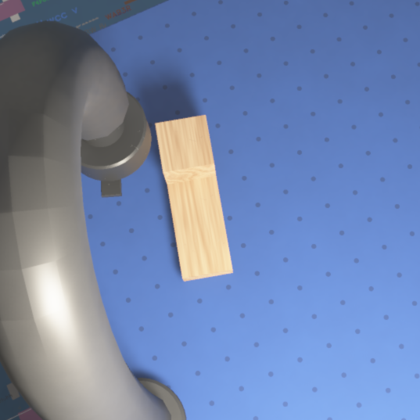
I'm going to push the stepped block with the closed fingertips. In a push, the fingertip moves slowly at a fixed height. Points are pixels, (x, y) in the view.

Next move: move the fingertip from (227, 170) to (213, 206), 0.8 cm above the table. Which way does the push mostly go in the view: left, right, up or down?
down

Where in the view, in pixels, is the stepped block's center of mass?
(191, 180)

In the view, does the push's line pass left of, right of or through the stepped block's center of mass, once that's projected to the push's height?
Right of it

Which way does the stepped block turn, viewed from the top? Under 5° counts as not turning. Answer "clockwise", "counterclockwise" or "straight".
clockwise
